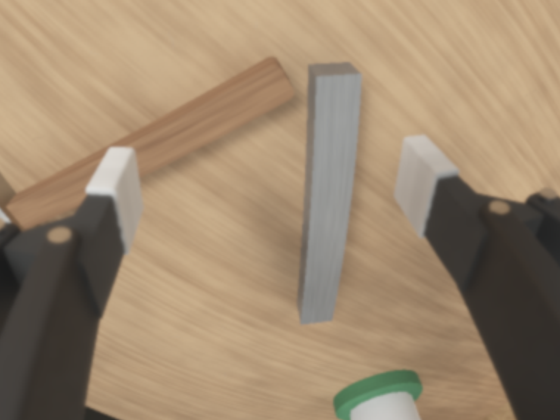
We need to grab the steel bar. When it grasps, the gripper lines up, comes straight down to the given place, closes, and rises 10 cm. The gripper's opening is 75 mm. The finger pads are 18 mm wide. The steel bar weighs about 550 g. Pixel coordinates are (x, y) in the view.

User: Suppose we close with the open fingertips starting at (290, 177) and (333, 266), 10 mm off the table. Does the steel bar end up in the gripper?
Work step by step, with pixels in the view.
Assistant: Way in: a finger hits the steel bar at (321, 281).
Answer: No
